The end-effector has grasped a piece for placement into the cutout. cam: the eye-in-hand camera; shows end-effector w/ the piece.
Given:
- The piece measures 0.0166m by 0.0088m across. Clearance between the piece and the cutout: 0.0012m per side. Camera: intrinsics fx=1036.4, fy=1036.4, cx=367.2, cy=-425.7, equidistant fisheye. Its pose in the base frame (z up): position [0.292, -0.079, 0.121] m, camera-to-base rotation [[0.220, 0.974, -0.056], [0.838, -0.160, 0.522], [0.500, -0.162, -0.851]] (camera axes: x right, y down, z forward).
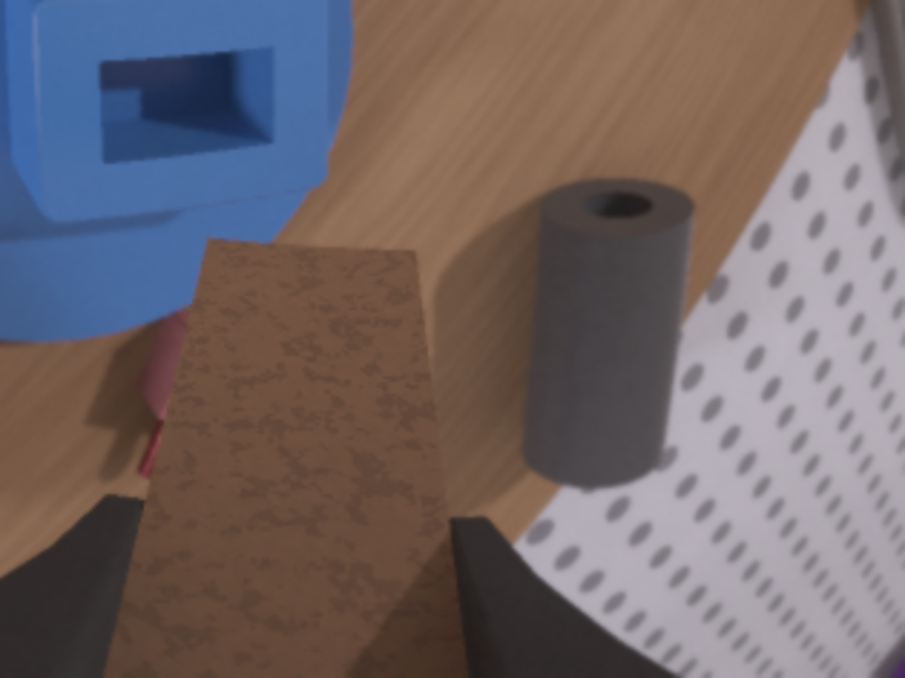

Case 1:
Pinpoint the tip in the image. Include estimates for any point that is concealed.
(309, 284)
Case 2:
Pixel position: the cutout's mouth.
(190, 105)
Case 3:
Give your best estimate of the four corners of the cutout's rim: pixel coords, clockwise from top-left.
(98, 61), (274, 46), (275, 143), (102, 164)
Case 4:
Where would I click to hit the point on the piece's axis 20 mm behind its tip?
(300, 443)
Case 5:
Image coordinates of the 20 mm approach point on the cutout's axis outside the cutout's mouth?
(273, 171)
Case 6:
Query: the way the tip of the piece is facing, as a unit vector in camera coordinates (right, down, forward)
[-0.02, 0.07, 1.00]
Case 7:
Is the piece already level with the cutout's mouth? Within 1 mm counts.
No
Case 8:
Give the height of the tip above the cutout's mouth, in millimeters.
26.4
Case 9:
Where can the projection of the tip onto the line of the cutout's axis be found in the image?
(308, 197)
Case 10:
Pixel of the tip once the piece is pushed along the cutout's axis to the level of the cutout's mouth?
(192, 177)
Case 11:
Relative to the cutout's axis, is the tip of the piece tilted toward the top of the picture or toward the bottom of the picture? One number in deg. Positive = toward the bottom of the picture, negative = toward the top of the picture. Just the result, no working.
-7
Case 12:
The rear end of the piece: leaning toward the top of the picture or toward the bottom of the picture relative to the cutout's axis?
Down
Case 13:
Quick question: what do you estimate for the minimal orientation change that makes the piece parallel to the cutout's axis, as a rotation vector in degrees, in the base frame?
[-30, 0, 0]
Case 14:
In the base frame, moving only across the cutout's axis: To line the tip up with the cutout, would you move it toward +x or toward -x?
-x
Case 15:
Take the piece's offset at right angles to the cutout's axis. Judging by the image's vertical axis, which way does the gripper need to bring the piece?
Up
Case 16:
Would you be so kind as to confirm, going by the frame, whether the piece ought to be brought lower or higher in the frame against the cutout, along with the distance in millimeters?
Higher, 8.3 mm
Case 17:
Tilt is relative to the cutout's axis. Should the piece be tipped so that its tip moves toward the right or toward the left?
Its tip should move toward the left.
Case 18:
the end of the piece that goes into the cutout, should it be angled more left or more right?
left
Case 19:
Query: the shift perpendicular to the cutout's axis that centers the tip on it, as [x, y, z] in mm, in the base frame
[-8.0, 2.1, 0.0]
